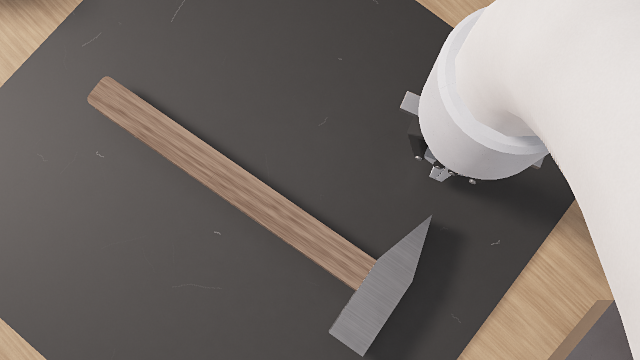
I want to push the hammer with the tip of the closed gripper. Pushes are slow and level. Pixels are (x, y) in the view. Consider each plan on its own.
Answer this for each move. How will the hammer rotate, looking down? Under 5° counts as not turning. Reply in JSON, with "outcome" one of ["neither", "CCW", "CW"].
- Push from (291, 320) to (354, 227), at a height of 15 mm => {"outcome": "CW"}
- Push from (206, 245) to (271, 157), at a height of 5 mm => {"outcome": "CW"}
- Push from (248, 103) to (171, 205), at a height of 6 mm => {"outcome": "CCW"}
